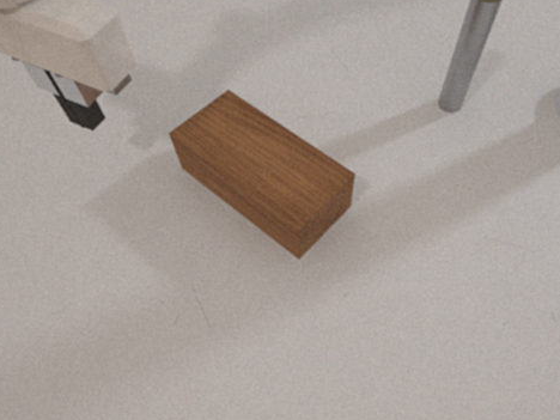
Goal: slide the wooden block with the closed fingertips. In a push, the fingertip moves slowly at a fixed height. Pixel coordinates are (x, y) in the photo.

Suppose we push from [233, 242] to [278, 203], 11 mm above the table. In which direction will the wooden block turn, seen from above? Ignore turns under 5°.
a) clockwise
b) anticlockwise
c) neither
b
